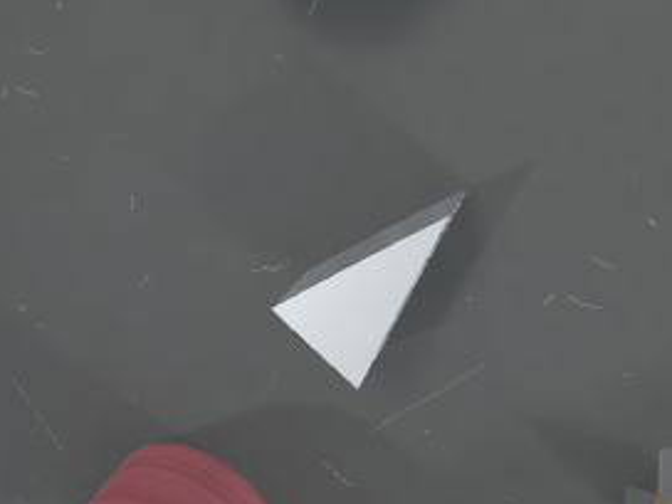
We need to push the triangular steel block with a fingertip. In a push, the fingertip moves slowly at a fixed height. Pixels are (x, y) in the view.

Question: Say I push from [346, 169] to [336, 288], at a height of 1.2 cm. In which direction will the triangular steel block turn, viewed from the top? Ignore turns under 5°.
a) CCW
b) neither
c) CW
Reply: a
